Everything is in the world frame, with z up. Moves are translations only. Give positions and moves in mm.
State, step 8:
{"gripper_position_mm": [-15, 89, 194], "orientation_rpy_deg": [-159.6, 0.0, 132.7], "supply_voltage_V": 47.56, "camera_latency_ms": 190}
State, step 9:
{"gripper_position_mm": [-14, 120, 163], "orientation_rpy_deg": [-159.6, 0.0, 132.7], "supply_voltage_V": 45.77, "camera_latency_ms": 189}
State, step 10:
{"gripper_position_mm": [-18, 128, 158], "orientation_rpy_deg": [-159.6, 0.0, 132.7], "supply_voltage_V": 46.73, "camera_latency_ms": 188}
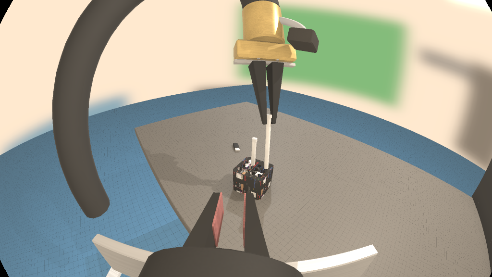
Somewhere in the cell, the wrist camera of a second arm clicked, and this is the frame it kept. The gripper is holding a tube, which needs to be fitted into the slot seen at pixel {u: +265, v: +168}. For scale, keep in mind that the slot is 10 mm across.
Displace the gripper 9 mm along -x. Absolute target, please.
[-27, 128, 158]
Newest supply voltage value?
46.73 V
